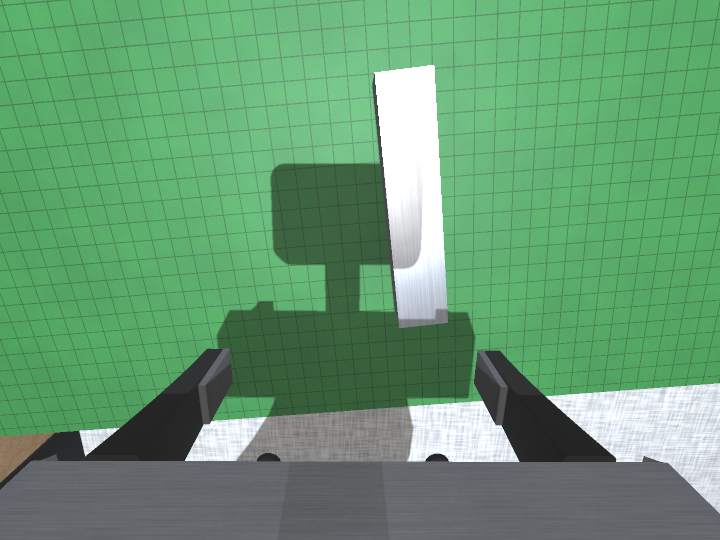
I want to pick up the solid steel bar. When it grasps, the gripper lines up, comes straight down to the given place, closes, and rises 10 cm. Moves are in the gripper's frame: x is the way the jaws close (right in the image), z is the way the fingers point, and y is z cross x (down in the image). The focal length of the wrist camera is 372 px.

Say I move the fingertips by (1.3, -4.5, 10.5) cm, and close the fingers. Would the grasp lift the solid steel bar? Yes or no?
Yes

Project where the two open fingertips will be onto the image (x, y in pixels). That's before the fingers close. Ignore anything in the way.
(304, 204) and (451, 205)

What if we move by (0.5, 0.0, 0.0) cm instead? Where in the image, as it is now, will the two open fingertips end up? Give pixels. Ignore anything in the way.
(246, 365) and (489, 366)

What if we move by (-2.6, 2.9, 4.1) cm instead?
(210, 371) and (390, 372)
